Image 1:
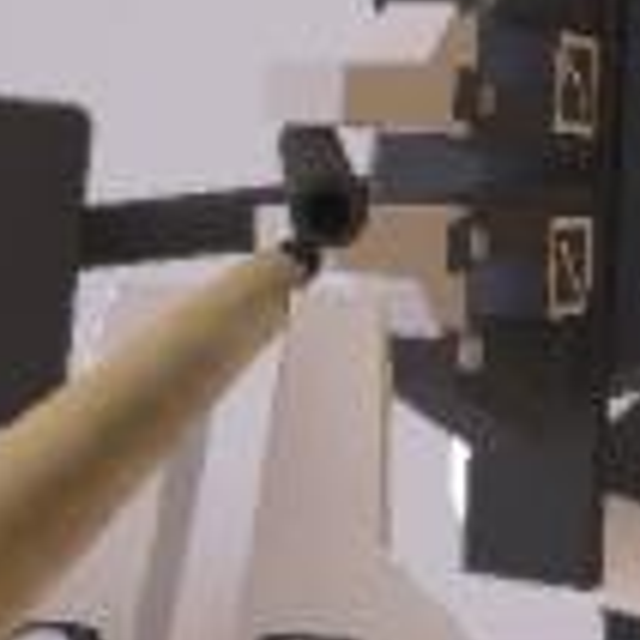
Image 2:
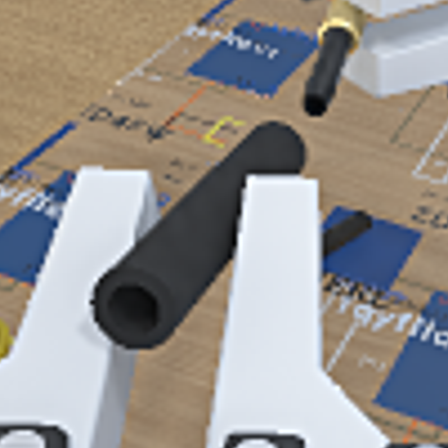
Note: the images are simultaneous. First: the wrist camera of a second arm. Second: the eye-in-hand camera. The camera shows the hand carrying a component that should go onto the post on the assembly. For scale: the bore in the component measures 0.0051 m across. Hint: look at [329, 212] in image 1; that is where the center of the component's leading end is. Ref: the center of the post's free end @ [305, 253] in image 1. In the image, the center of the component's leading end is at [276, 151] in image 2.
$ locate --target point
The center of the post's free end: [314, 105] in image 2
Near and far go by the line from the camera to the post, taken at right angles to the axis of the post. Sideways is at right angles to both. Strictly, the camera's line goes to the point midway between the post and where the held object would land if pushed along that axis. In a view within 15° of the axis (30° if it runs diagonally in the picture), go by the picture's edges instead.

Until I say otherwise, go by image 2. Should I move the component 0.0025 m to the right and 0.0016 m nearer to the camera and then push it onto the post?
Not yet. Swing the component's rear end 8° to the right and 8° further from the camera, pivoting on its leading end. Then make that move, and guide it straight on.
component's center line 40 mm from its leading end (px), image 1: [311, 151]
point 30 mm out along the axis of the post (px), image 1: [341, 221]
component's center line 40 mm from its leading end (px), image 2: [156, 283]
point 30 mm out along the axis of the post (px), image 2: [270, 225]
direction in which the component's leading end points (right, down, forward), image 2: [0.15, -0.27, 0.95]
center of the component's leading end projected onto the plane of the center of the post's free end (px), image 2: [293, 108]
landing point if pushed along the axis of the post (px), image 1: [314, 224]

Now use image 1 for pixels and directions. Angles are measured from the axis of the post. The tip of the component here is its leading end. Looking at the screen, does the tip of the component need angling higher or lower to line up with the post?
Higher

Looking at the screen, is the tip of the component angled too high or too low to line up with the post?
Too low
